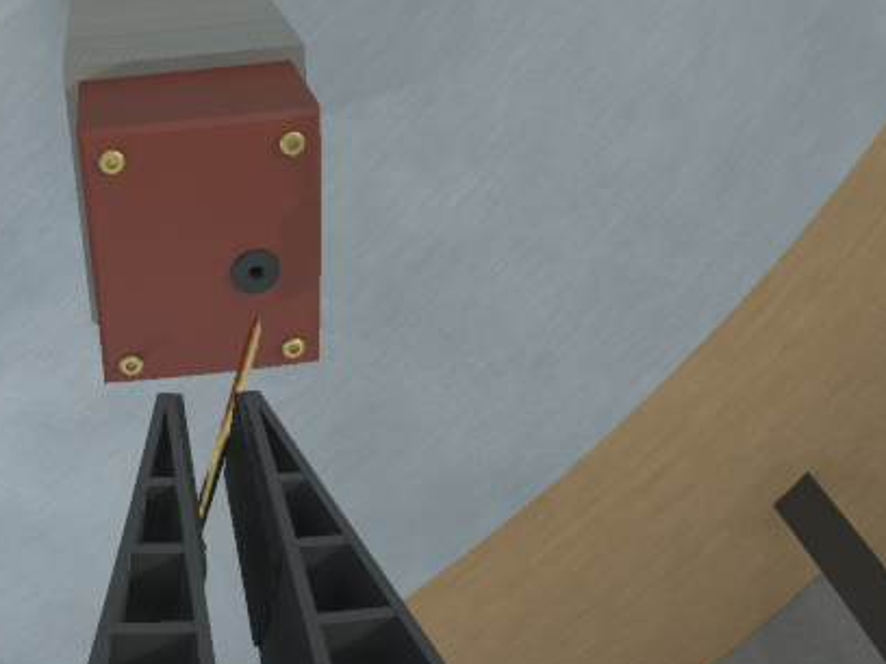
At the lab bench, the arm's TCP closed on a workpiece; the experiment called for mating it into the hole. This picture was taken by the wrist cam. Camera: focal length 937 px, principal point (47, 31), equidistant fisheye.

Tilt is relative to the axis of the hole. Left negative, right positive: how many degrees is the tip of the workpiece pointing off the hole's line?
20°
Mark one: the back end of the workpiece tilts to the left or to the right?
left
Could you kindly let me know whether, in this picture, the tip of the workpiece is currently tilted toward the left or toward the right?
The tip is tilted toward the right.
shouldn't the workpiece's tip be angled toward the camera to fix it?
no
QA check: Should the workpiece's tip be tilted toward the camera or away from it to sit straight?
The tip should be tilted 5° away from the camera.
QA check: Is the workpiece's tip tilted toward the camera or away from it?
The tip is tilted 5° toward the camera.
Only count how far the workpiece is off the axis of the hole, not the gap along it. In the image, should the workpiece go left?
No
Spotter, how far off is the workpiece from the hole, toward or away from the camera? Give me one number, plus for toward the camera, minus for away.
-2.1 mm
